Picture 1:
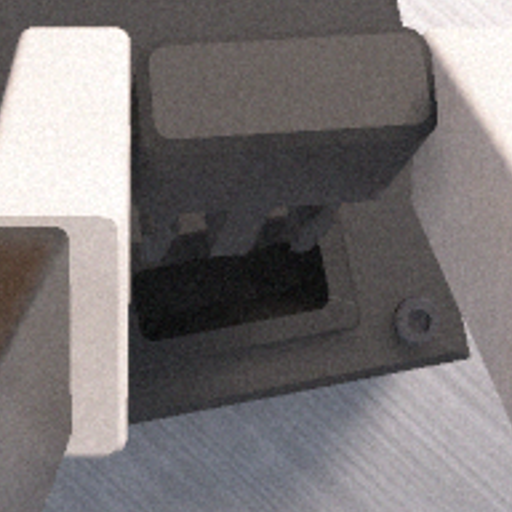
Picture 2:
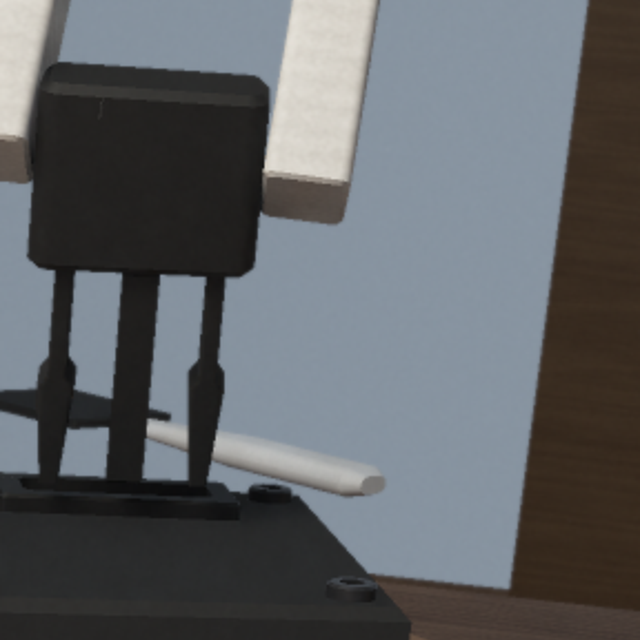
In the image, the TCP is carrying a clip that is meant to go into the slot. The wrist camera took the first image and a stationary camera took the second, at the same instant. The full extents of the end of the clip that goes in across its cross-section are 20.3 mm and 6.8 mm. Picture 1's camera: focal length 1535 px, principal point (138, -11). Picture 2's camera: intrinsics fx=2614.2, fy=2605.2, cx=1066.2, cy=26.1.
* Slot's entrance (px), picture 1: (230, 289)
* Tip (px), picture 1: (224, 225)
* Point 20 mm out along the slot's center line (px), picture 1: (248, 306)
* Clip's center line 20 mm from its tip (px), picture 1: (246, 177)
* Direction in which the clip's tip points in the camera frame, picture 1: [-0.06, 0.38, 0.92]
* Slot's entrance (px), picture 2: (116, 487)
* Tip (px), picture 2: (124, 472)
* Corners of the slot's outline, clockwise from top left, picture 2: (17, 476), (205, 485), (214, 498), (23, 489)
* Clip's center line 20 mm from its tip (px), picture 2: (137, 312)
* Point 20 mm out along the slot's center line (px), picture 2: (139, 320)
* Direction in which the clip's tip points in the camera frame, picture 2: [-0.17, 0.96, 0.24]
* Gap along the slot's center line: 3.2 mm
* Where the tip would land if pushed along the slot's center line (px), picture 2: (120, 499)
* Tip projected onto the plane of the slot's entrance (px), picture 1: (221, 224)

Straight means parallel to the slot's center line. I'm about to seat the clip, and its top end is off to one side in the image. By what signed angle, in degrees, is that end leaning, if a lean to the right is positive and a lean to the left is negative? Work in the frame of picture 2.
-3°

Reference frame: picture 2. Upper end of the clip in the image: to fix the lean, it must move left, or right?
right

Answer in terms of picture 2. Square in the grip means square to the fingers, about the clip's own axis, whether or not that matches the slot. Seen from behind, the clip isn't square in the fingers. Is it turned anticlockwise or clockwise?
anticlockwise

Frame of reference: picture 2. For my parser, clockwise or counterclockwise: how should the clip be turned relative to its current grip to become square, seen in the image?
clockwise

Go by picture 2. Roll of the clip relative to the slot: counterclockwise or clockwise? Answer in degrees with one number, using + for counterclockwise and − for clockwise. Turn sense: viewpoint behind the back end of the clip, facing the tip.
-7

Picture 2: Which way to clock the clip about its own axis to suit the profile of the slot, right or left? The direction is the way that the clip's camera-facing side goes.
Right

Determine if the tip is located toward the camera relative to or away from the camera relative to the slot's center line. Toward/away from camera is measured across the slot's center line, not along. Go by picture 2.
Toward

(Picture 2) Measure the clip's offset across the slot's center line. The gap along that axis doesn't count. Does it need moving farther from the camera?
Yes.

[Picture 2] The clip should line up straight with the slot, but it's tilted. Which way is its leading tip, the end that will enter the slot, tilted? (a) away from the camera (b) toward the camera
a

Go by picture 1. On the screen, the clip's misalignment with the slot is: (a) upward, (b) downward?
(a) upward

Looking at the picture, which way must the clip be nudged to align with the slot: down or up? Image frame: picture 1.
Down
